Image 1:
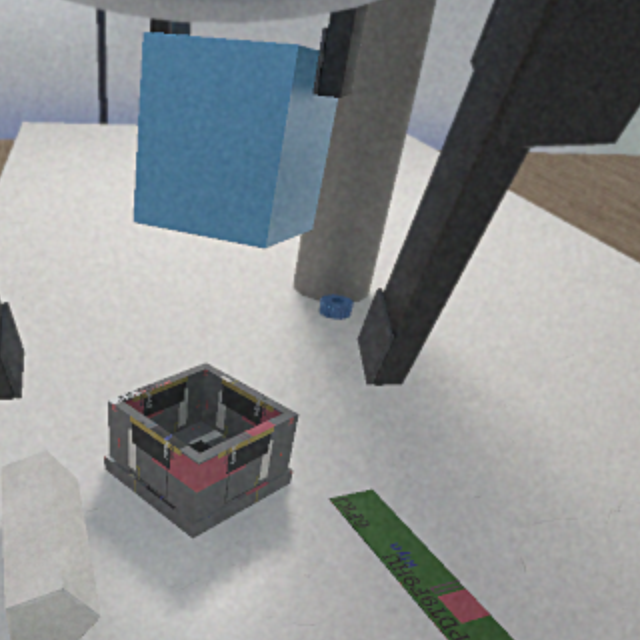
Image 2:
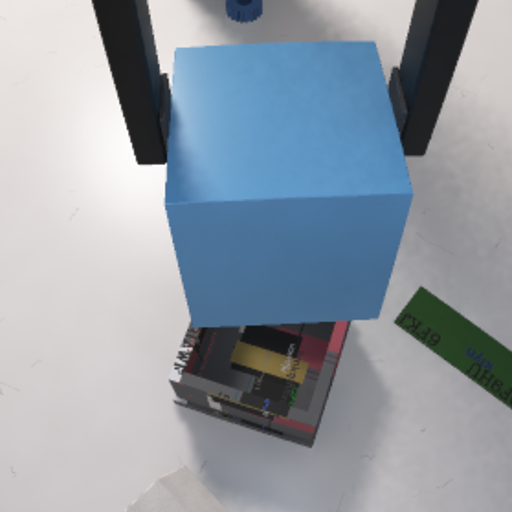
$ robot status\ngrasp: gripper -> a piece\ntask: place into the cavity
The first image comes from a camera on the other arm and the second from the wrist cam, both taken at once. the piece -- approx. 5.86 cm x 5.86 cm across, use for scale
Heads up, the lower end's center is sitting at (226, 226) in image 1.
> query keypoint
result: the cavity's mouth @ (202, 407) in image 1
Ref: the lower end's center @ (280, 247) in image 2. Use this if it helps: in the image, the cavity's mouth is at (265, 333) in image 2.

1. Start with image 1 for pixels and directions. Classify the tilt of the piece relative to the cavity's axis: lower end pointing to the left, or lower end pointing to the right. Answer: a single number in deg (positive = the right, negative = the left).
-2
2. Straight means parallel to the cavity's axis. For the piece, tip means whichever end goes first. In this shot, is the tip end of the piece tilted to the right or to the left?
It's tilted to the left.
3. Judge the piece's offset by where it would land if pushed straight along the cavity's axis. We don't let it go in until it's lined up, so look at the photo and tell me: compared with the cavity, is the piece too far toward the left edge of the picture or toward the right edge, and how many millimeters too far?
Toward the right edge, 3.6 mm
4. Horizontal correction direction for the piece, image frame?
left
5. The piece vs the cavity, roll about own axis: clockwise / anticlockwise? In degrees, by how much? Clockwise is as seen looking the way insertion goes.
anticlockwise, 21°
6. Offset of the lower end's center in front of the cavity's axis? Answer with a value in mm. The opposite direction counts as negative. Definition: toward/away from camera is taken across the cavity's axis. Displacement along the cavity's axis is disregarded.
3.3
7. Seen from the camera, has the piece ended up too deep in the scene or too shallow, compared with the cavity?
Too shallow
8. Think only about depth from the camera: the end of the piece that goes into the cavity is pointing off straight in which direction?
Toward the camera
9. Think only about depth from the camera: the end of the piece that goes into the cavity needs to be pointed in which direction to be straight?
Away from the camera
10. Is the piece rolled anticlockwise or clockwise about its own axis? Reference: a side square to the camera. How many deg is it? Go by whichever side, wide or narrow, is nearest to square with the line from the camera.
clockwise, 23°
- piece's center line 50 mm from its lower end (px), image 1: (244, 88)
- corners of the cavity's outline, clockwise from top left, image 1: (122, 401), (205, 368), (283, 413), (199, 453)
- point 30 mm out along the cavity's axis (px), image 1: (207, 354)
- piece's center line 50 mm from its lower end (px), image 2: (281, 145)
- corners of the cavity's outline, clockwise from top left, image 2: (226, 260), (343, 295), (307, 411), (183, 371)
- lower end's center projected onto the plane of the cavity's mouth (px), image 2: (275, 336)
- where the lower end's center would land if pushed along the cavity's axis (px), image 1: (209, 410)
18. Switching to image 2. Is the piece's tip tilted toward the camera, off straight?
Yes.
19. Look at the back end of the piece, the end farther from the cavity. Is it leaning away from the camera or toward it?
Away
